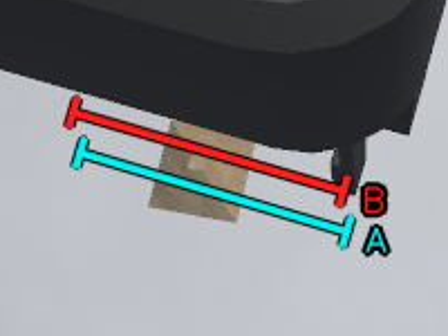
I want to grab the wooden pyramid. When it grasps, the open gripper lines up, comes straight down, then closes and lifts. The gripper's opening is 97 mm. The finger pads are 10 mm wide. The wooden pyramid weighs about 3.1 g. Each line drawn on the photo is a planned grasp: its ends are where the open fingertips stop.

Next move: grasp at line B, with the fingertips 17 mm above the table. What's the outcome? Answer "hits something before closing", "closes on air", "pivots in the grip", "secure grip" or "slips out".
closes on air
